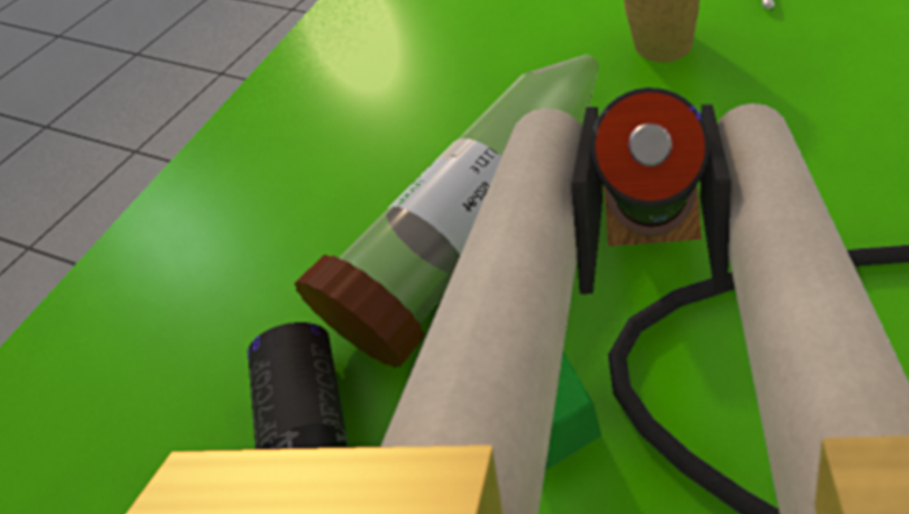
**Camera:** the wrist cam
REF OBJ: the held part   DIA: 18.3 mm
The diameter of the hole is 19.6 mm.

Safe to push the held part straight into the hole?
Yes. It's lined up and straight, so push it straight in.

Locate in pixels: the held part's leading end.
(651, 185)

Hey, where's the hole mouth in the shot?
(651, 188)

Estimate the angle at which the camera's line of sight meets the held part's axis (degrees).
5.3 deg

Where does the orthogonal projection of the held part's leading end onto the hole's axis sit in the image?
(651, 185)

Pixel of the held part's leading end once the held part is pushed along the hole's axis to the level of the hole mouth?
(651, 188)
